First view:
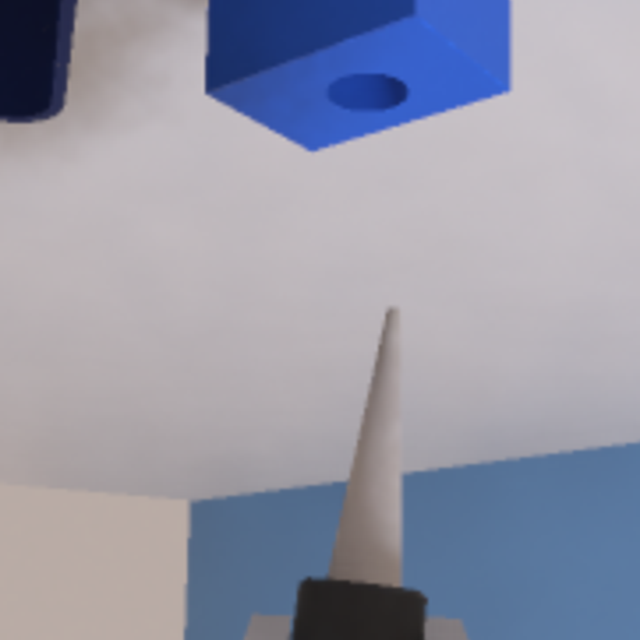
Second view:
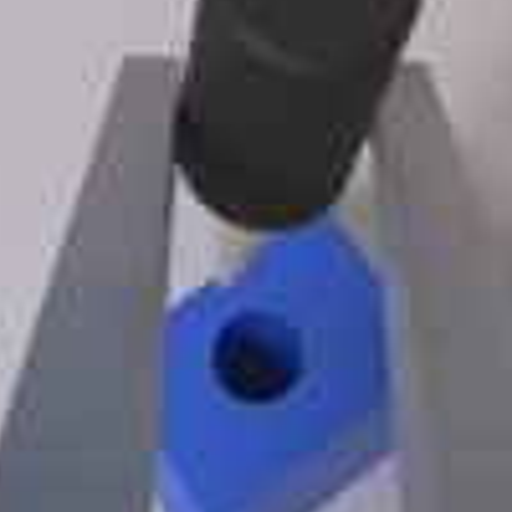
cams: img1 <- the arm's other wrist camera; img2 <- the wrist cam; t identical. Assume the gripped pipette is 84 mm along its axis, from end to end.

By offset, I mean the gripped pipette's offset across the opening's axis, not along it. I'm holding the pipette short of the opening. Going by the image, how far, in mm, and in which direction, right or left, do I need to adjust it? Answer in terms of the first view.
4.6 mm, left

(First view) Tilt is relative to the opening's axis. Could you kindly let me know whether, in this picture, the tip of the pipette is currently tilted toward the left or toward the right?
The tip is tilted toward the right.

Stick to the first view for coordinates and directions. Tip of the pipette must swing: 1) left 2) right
1

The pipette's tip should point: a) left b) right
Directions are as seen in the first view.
a
